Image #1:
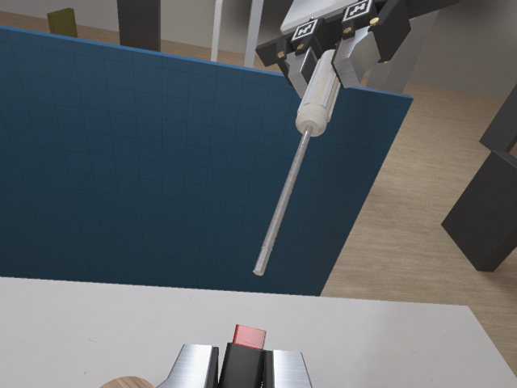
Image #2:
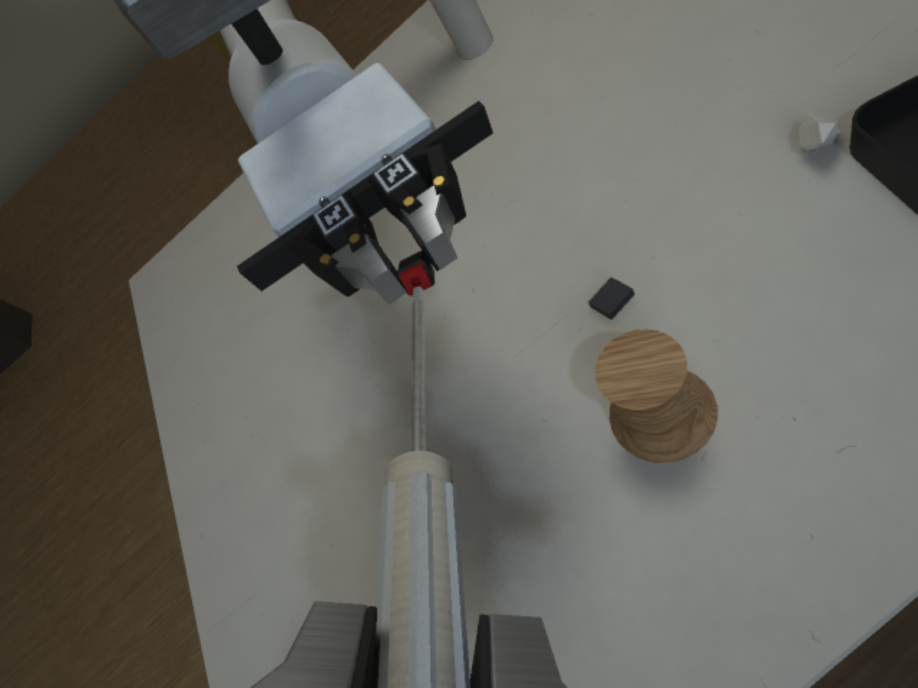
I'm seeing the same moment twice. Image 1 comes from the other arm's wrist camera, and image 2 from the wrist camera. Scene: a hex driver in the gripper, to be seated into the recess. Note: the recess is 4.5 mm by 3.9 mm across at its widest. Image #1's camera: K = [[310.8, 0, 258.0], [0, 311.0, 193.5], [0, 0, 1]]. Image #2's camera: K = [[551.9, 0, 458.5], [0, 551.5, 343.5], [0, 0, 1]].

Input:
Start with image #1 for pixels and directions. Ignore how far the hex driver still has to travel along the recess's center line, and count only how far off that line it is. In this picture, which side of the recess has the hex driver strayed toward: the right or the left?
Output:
It has strayed toward the left.
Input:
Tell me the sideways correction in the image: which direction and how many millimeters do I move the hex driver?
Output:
Right, 1.6 mm
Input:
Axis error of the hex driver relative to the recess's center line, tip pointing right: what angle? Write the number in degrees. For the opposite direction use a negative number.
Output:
-7
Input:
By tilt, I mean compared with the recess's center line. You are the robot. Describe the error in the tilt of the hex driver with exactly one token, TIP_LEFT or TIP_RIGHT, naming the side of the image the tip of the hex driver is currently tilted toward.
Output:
TIP_LEFT
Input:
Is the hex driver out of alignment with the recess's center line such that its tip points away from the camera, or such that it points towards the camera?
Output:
towards
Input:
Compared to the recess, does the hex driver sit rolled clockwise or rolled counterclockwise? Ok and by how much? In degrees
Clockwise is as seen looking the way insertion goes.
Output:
Unclear from this view: probably between 25° clockwise and 9° counterclockwise. A closer look or another angle would help.
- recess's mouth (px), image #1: (251, 327)
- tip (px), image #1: (257, 273)
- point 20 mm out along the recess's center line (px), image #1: (263, 268)
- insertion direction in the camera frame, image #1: [-0.20, 0.89, -0.40]
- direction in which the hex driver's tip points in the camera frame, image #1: [-0.32, 0.74, -0.59]
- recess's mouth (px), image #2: (415, 281)
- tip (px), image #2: (418, 290)
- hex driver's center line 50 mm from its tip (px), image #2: (418, 377)
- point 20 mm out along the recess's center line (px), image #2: (414, 295)
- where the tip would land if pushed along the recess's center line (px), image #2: (418, 278)
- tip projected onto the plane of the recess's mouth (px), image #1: (247, 326)
